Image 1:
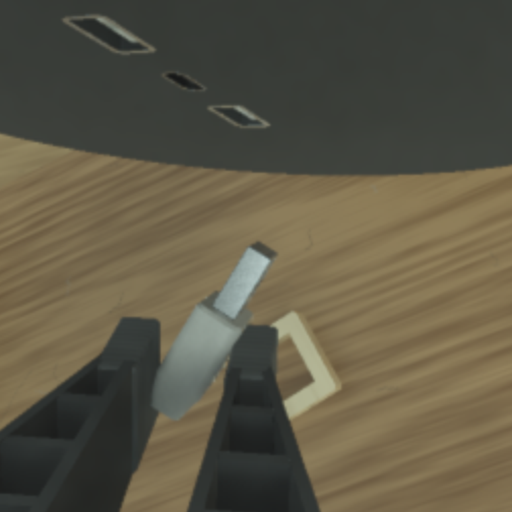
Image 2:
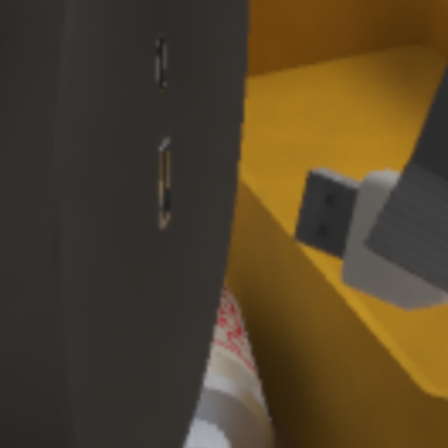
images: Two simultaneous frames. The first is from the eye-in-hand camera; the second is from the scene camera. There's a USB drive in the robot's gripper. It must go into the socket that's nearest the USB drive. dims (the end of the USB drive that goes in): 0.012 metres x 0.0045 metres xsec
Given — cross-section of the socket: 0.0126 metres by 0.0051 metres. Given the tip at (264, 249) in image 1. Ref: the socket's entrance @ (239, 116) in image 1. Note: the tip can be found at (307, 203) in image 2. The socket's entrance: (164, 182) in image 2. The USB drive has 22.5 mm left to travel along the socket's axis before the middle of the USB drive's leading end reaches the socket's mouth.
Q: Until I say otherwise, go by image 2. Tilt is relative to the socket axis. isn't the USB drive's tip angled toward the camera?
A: no

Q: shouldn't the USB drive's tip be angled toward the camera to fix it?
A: yes

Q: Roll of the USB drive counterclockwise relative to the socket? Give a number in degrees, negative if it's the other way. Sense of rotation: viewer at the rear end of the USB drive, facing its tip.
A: -19

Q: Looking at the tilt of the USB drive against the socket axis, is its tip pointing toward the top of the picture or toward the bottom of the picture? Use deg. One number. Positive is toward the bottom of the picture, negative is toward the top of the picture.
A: -15

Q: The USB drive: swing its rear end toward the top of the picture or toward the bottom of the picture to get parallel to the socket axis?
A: Up

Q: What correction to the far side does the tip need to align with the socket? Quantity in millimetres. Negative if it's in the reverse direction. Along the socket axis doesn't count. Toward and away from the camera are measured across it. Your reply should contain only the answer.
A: -6.4

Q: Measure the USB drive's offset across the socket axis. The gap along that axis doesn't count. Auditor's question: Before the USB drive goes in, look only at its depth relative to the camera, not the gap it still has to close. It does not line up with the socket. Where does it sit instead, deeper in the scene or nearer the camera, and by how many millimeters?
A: Deeper in the scene, 6.4 mm

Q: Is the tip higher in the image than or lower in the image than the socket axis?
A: Lower

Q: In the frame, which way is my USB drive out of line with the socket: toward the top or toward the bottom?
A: bottom
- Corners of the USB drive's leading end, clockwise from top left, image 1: (248, 245), (257, 240), (279, 253), (271, 259)
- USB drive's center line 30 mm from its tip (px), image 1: (174, 396)
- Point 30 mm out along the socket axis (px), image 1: (224, 289)
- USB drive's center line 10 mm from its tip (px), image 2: (355, 222)
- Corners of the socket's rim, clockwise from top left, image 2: (167, 140), (169, 210), (162, 225), (159, 154)
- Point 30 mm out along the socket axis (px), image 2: (347, 193)
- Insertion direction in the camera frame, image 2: [-1.00, -0.04, 0.06]
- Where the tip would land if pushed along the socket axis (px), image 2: (171, 196)
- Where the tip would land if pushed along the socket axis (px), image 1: (274, 122)
